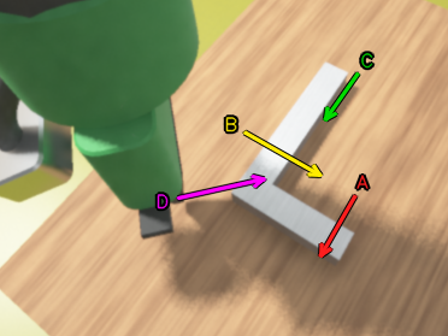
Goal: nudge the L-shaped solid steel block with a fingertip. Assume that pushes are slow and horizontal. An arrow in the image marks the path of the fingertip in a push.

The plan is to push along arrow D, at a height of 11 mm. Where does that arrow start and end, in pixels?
From (178, 198) to (263, 179)

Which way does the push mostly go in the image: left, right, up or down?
right

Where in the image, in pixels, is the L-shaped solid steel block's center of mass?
(296, 160)

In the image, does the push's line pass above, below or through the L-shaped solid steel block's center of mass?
Below it

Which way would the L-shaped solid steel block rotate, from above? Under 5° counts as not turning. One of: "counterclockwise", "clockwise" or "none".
counterclockwise
